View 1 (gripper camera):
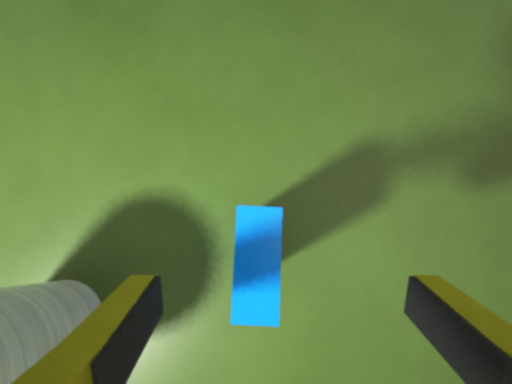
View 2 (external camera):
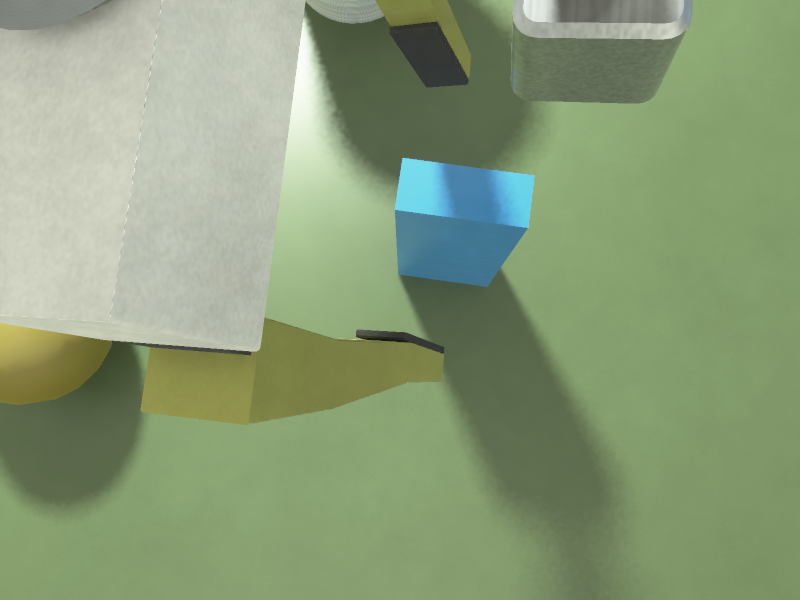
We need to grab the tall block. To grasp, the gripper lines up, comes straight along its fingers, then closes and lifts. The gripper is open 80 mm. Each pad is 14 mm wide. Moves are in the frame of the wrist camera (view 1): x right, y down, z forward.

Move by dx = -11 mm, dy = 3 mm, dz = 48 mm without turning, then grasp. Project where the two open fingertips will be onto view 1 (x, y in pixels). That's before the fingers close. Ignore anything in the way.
(177, 261) and (329, 261)

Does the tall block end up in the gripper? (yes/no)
yes

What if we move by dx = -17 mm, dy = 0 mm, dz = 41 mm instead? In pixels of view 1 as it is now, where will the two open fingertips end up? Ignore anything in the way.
(159, 259) and (321, 259)

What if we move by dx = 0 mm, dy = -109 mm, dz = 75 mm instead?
(207, 72) and (333, 73)

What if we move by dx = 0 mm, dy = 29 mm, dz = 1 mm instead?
(163, 380) and (403, 380)

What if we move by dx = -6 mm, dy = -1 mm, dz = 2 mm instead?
(148, 286) and (383, 286)
